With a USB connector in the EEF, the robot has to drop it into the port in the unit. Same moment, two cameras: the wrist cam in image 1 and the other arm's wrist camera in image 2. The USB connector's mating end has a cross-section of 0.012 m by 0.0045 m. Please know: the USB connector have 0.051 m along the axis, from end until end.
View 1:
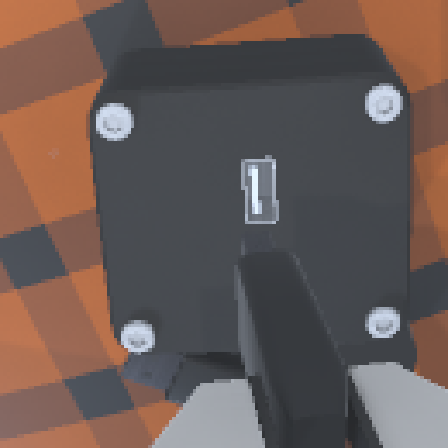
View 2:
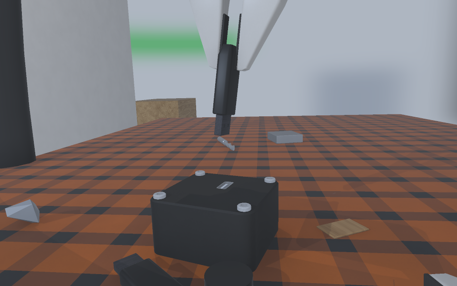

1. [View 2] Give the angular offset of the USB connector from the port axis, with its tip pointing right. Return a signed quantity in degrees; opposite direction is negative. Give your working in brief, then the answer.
Tip at [221, 134]
50 mm back along its center line: [230, 47]
If it were straight, that would be at [219, 46]
The difference has a component of 11.7 px right
At about 1.78 px/mm, that's 11.7 / 1.78 = 6.6 mm
Its tail end leans asin(6.6 / 50) = 8° that way, so its tip points left
Final answer: -8
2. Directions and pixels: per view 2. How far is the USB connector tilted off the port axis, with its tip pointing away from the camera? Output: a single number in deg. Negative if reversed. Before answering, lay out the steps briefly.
If it were straight, the USB connector would be seen about 81° from end-on
It's seen about 82° from end-on
Its tail end leans 82 - 81 = 1° farther from the camera, so its tip points closer to the camera
Final answer: -1
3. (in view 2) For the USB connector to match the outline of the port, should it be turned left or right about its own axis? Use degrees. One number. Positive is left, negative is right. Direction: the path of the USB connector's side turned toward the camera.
-1
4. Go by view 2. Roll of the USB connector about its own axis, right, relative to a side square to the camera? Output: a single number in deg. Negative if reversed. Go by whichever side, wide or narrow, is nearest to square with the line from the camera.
-25
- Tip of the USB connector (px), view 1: [256, 267]
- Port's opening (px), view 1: [260, 191]
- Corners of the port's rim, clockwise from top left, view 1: [244, 160], [272, 159], [275, 221], [247, 223]
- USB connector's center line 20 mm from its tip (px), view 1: [275, 325]
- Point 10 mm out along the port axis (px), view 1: [261, 213]
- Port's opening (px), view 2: [225, 185]
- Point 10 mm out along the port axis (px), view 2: [224, 169]
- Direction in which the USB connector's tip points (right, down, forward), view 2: [-0.10, 0.98, 0.16]
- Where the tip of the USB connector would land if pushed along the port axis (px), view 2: [223, 184]
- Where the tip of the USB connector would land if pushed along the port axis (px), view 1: [252, 189]
